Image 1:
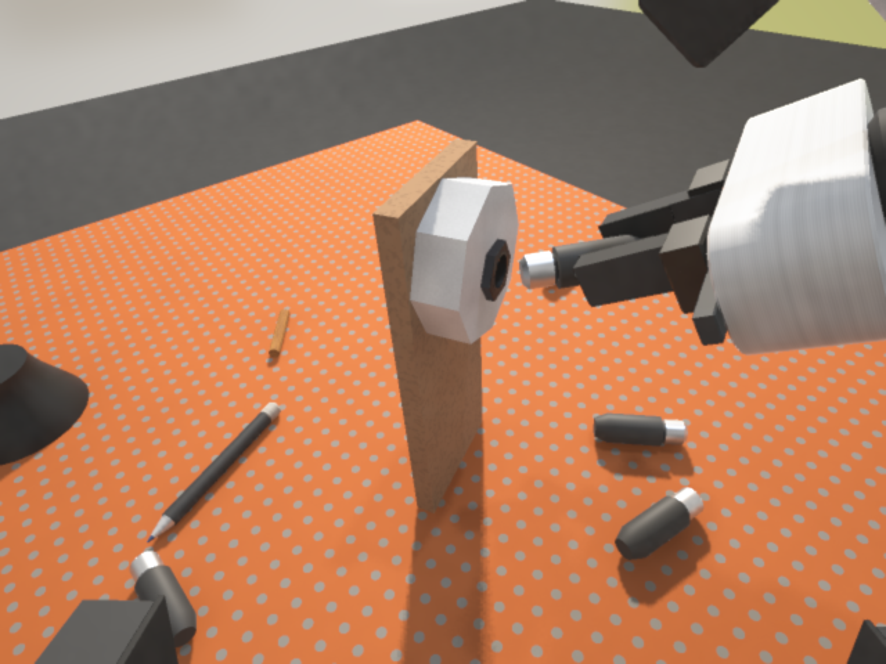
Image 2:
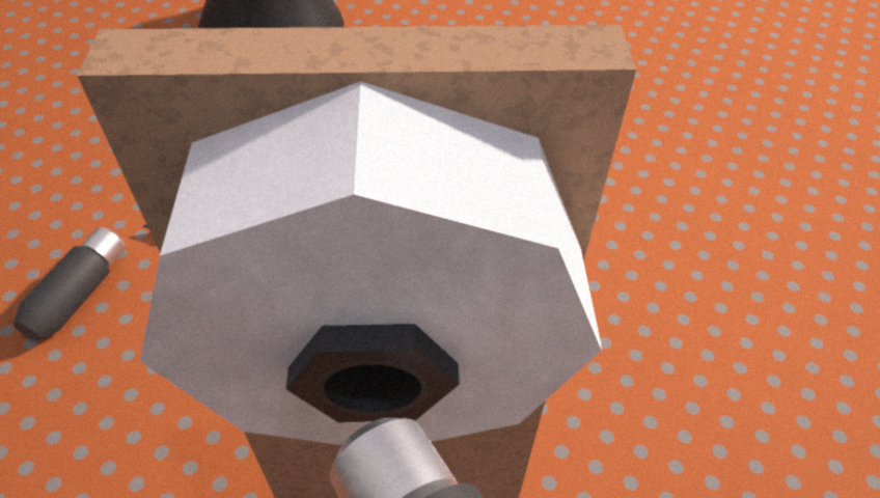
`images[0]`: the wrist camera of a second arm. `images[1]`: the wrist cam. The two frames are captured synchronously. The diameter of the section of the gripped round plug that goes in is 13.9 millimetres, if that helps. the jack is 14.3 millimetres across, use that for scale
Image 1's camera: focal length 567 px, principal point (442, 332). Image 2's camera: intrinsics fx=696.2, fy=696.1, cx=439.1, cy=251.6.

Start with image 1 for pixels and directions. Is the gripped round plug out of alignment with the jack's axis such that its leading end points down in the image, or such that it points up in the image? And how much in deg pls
20 degrees down
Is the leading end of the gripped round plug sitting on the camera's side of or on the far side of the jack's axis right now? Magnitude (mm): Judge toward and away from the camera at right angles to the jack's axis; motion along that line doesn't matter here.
0.8 mm to the camera's side
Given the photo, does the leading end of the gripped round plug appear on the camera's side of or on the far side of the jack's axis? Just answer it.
Camera's side
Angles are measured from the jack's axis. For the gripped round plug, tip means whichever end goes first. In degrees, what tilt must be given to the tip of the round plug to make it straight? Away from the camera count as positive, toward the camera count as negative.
+23°
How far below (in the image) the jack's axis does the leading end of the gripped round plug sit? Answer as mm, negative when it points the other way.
-0.9
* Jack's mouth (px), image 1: (500, 271)
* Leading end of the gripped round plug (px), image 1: (521, 273)
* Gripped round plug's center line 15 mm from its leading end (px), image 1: (558, 267)
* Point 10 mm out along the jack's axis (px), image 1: (524, 276)
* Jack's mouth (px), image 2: (372, 389)
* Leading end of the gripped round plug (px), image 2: (369, 442)
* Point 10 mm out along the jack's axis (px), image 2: (370, 454)
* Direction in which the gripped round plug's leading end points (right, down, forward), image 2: [-0.53, -0.61, 0.59]
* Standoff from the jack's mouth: 8.8 mm
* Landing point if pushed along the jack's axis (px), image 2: (371, 385)
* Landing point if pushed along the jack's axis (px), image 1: (500, 269)
